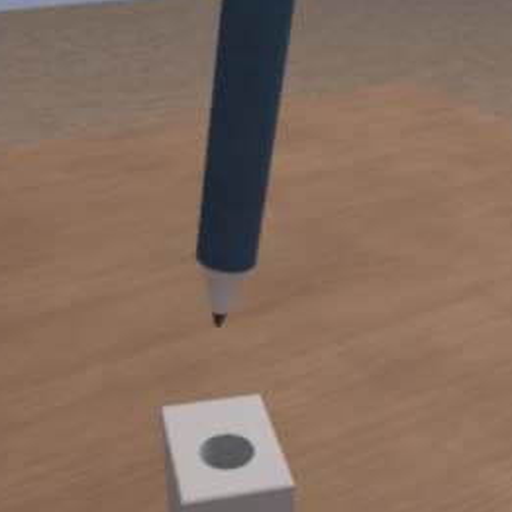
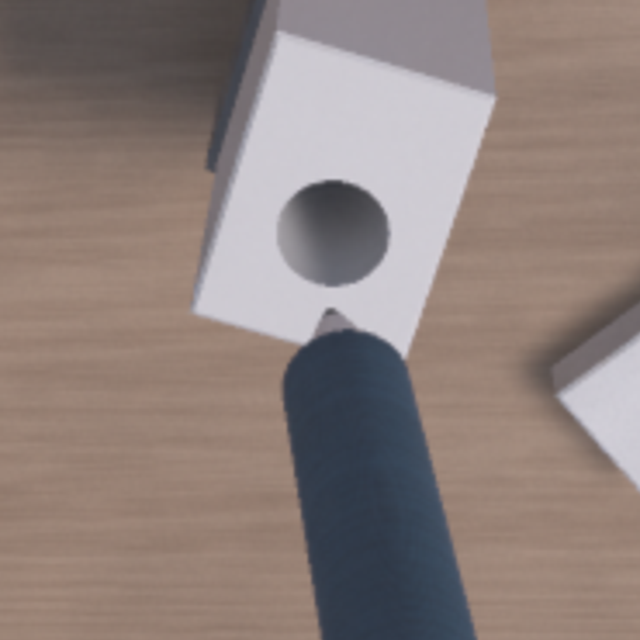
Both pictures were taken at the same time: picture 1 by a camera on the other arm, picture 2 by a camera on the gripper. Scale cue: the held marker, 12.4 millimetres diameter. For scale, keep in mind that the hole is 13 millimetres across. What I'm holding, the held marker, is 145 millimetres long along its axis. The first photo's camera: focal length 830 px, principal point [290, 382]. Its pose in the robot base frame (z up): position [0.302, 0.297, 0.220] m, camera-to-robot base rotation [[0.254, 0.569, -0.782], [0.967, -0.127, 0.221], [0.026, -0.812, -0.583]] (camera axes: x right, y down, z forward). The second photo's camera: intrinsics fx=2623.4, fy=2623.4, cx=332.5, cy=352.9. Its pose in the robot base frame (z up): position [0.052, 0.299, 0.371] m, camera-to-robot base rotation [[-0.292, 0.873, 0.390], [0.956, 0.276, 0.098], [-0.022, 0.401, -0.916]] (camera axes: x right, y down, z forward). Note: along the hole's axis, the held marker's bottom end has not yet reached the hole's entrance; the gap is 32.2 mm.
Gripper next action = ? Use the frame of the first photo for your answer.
Swing the held marker's tail end 7° left, pivoting on its leading end. Move the held marker 1 mm right and 4 mm towards the camera. Then push it straight in.
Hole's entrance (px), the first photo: [227, 451]
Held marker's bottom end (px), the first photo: [217, 325]
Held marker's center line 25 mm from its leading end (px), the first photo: [231, 218]
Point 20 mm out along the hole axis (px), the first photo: [225, 381]
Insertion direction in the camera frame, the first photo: [-0.03, 0.81, 0.58]
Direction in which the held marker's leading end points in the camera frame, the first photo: [-0.16, 0.81, 0.57]
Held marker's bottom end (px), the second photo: [330, 312]
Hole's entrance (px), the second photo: [333, 233]
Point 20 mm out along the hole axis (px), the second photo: [328, 301]
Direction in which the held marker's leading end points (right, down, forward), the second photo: [-0.09, -0.46, 0.89]
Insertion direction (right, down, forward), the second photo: [0.02, -0.40, 0.92]
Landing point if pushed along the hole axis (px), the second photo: [337, 202]
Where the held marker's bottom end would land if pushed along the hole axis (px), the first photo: [221, 441]
